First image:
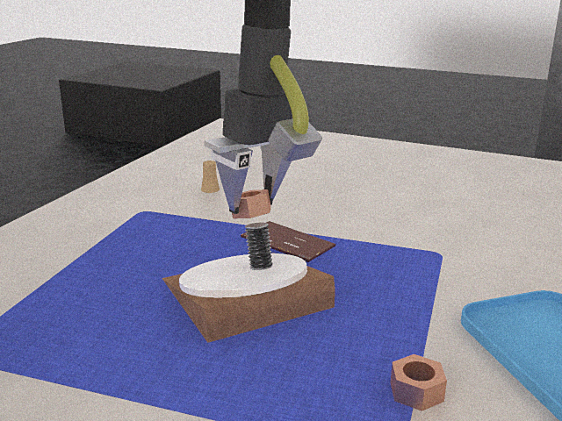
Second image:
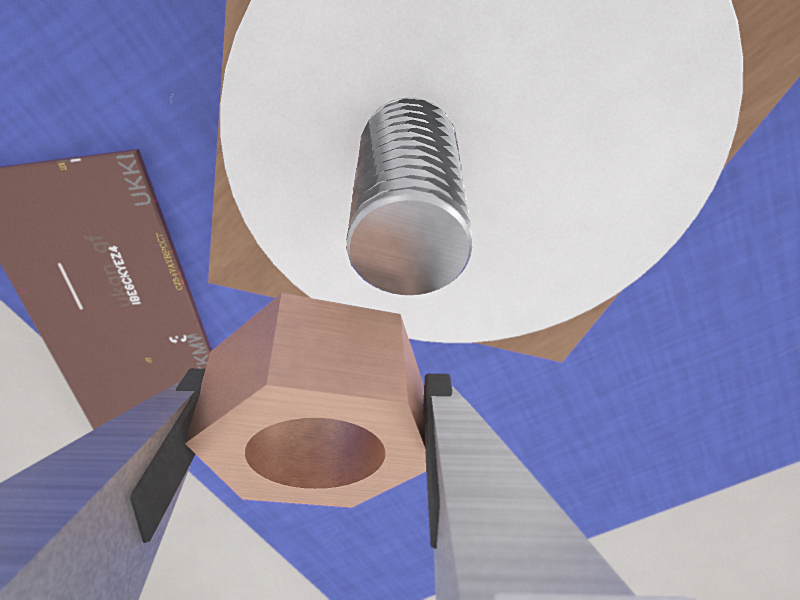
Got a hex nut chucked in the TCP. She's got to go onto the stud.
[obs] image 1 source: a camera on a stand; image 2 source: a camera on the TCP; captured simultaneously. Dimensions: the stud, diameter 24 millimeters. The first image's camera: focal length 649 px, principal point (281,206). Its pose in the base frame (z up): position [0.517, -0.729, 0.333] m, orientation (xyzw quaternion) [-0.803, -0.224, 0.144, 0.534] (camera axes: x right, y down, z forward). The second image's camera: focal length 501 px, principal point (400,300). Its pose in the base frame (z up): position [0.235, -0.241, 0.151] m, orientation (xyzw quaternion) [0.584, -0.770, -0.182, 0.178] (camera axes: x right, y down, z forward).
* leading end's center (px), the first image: (252,213)
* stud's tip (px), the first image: (256,224)
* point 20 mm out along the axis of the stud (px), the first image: (254,205)
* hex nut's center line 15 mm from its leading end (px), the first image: (249,199)
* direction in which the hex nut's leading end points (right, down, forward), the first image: [0.17, 0.96, 0.21]
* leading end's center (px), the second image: (322,366)
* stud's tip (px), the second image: (409,251)
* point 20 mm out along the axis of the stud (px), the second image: (409,331)
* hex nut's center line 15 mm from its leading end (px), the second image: (318,430)
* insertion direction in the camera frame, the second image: [0.01, -0.68, 0.73]
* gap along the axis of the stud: 6 mm
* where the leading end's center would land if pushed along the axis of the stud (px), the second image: (326,343)
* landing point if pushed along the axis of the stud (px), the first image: (252,219)

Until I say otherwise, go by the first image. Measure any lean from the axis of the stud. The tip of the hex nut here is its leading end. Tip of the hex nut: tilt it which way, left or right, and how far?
4° to the left

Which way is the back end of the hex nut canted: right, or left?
It's canted left.

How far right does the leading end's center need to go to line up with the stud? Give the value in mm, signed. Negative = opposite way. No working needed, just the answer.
3

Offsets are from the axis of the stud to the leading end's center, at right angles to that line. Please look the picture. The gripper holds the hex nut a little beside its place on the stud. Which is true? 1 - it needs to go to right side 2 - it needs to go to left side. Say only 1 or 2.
1

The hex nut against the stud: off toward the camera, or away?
away

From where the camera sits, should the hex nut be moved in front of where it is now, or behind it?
in front

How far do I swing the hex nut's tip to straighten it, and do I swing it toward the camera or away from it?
2°, toward the camera

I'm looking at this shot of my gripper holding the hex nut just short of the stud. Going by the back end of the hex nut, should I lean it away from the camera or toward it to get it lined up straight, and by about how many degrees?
Away from the camera, 2°

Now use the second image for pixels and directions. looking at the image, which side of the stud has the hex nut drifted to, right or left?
left
